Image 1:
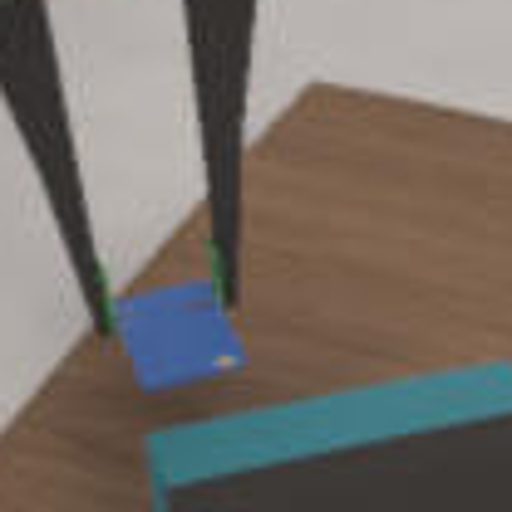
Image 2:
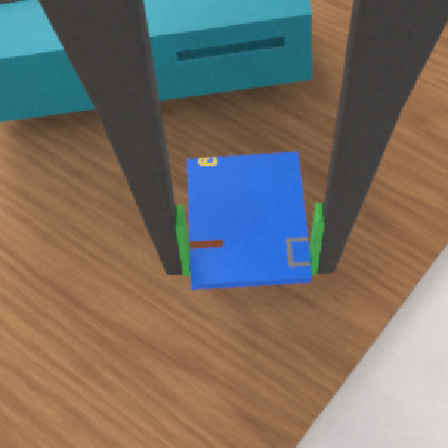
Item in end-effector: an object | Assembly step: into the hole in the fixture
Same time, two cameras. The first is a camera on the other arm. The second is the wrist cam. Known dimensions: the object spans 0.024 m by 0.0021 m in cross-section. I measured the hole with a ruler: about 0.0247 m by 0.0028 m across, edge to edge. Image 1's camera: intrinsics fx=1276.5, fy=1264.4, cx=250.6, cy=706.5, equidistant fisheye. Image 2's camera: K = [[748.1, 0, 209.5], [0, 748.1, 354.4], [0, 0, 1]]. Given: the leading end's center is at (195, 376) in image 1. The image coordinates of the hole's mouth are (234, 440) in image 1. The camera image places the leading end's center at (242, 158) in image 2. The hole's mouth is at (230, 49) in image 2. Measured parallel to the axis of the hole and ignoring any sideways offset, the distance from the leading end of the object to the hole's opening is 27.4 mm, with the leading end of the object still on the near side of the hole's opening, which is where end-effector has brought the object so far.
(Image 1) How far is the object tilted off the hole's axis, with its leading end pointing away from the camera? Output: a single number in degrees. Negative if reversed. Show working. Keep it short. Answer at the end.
Leading end at (195, 376)
30 mm back along its center line: (161, 298)
If it were straight, that would be at (160, 303)
The difference has a component of 4.7 px towards the camera
At about 3.24 px/mm, that's 4.7 / 3.24 = 1.5 mm
Its rear end leans asin(1.5 / 30) = 3° that way, so its leading end points away from the camera
Final answer: 3

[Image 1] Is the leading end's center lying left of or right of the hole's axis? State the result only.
Left

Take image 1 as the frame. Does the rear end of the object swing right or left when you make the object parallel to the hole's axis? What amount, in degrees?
Left, 1 deg

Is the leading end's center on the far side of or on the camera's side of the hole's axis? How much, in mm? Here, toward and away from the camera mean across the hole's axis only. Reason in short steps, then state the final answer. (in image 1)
Image 1: leading end at (195, 376), hole at (234, 440)
Image 2: leading end at (242, 158), hole at (230, 49)
Let g be the gap along the axis, d the offset away from image 1's camera, and s the offset to the right in image 1
s ≈ -1.5 mm
In image 1 it looks 16.8 mm out along the axis: 0.7 g - 0.71 d = 16.8
In image 2 it looks 22.0 mm out along the axis: 0.71 g + 0.68 d - 0.19 s = 22.0
Solving: g = 27.4 mm, d = 3.3 mm
Final answer: Far side, 3.3 mm

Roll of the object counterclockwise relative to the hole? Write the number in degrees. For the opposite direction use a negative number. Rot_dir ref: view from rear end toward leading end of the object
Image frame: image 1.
-4

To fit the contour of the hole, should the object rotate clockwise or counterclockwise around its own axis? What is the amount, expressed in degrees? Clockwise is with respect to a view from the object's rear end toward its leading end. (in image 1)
Counterclockwise, 4 deg
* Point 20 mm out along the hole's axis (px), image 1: (206, 383)
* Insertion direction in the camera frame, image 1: [0.31, 0.77, -0.56]
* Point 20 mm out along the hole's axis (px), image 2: (236, 119)
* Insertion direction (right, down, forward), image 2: [-0.05, -0.92, 0.39]
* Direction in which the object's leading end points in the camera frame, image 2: [-0.04, -0.90, 0.44]
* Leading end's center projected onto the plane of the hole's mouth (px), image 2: (233, 61)
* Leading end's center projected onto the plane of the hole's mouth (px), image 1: (233, 453)

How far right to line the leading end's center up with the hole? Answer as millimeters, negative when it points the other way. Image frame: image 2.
-0.5

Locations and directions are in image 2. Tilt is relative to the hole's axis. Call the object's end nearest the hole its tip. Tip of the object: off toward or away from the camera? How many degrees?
Away, 3°

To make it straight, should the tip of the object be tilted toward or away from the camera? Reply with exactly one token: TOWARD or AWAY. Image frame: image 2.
TOWARD
